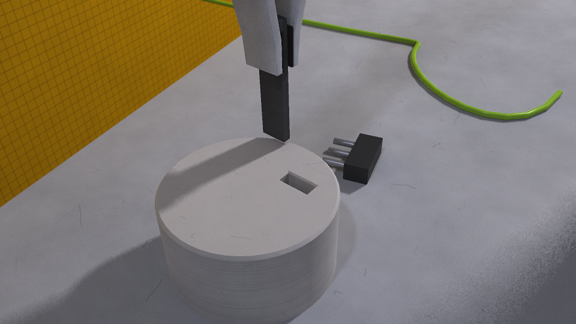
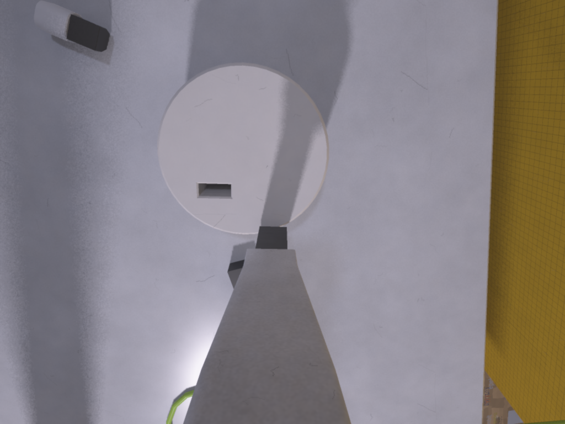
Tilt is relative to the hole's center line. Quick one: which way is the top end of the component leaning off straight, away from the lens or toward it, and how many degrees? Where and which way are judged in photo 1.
Toward the lens, 2°
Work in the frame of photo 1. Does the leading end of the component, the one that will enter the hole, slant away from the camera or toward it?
away
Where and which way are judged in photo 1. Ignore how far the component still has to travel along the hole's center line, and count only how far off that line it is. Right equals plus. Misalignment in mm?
-10.8 mm
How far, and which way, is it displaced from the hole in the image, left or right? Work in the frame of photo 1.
10.8 mm left
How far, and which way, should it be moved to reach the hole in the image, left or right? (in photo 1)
10.8 mm right
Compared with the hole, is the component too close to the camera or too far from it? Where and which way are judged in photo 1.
Too far
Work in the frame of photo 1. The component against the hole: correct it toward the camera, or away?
toward the camera
